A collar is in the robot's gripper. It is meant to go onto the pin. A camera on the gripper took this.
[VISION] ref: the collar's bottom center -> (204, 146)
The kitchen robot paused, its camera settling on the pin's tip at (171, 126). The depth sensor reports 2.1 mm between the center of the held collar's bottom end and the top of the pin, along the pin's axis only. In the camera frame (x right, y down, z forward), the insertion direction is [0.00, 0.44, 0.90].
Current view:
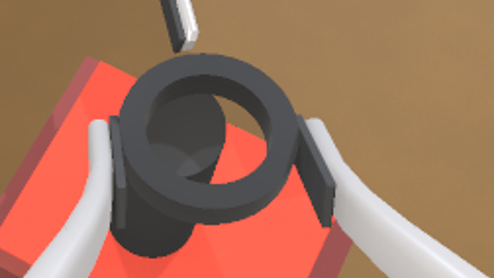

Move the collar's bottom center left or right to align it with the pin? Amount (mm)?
left, 7 mm

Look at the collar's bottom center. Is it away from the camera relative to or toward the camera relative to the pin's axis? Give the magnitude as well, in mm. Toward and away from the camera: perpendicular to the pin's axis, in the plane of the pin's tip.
toward, 3 mm

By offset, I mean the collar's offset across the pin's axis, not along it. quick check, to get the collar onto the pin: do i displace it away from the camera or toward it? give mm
away from the camera, 3 mm

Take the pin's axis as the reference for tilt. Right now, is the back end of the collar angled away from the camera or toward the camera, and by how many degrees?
Away from the camera, 6 degrees
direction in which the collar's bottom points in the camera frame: [0.01, 0.54, 0.84]
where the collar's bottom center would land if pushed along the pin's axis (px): (203, 150)
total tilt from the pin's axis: 7°
